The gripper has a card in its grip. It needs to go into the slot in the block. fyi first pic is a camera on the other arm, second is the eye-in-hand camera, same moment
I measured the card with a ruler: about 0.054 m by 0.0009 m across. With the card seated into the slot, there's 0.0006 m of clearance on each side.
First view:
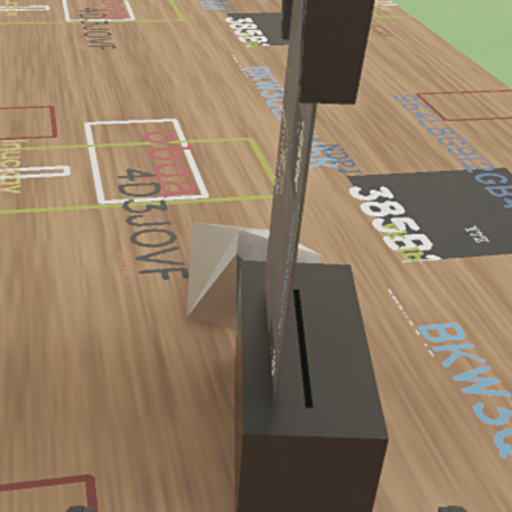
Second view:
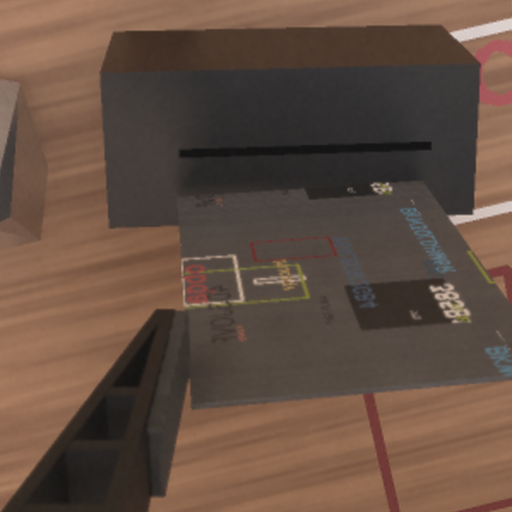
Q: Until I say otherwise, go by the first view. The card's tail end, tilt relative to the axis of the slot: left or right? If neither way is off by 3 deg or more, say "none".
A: none
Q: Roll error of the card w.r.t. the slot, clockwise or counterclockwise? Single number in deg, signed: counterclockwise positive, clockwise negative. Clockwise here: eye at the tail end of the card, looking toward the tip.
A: 1.2
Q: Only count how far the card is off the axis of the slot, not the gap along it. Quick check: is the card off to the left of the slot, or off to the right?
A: It's off to the left.
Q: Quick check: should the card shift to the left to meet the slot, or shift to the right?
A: It should shift to the right.
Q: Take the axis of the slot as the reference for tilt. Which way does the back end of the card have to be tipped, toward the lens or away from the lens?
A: Away from the lens
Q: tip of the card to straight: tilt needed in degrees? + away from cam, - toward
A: -2.1°
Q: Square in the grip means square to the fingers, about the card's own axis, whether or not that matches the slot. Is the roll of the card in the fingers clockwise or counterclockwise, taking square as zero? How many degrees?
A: counterclockwise, 1.4 deg
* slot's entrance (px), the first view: (302, 342)
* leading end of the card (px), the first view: (270, 334)
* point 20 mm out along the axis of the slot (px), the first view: (309, 281)
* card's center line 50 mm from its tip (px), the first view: (289, 167)
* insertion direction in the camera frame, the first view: [-0.04, 0.78, 0.62]
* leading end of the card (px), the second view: (301, 190)
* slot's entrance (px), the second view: (306, 149)
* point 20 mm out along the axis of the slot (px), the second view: (316, 181)
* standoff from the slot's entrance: 1.6 mm
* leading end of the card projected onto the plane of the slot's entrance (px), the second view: (300, 187)
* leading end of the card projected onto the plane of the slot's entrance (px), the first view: (270, 338)
